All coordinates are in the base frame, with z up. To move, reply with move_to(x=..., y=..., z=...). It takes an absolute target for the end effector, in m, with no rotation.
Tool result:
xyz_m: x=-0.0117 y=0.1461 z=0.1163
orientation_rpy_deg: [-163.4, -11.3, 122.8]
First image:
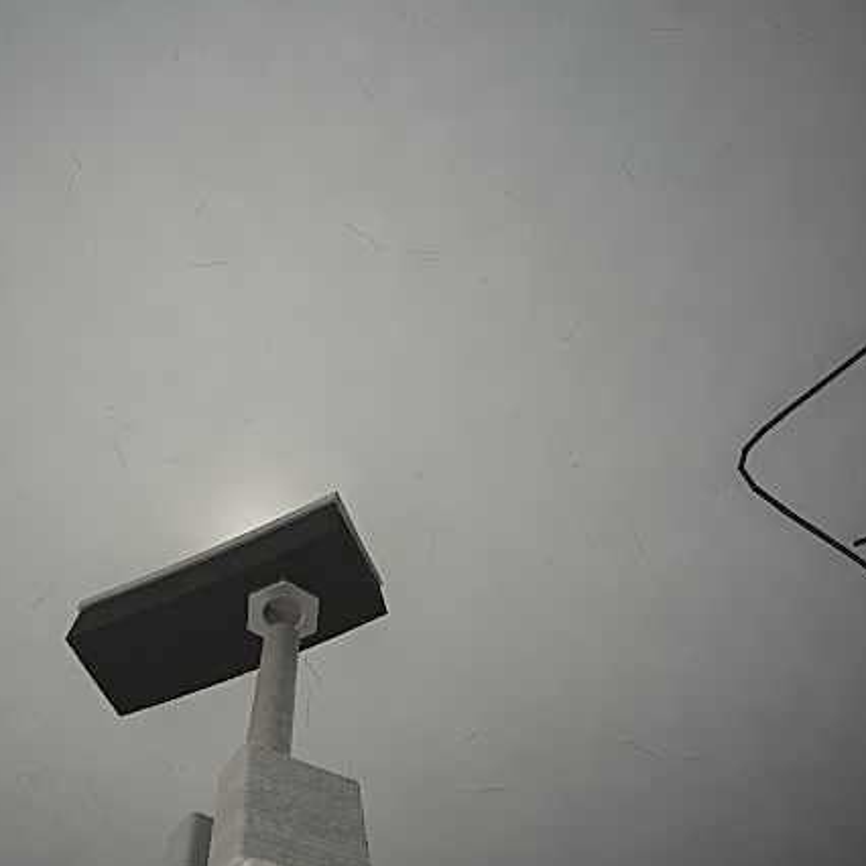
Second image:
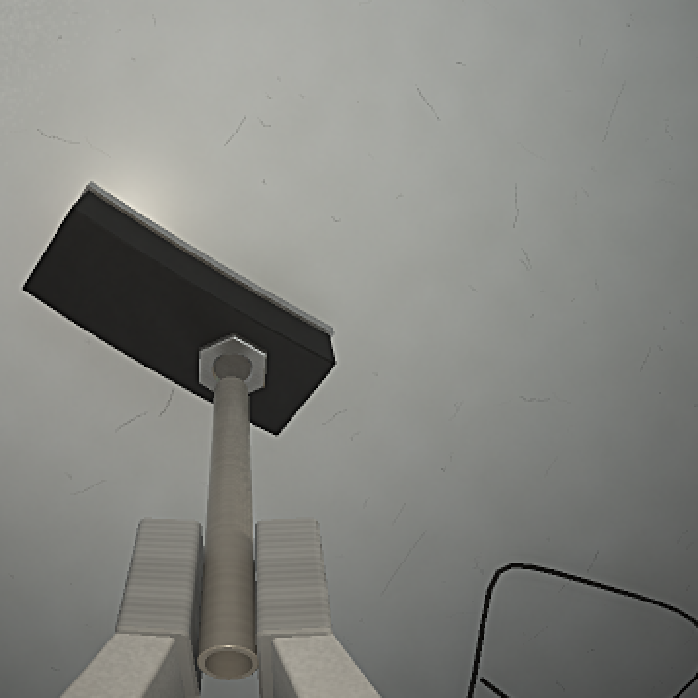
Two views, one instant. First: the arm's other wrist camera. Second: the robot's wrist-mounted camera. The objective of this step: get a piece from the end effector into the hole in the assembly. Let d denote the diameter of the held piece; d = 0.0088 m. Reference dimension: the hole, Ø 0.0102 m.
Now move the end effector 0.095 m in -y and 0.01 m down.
move_to(x=-0.0117, y=0.0511, z=0.1063)

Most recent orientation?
[-163.4, -11.3, 122.8]
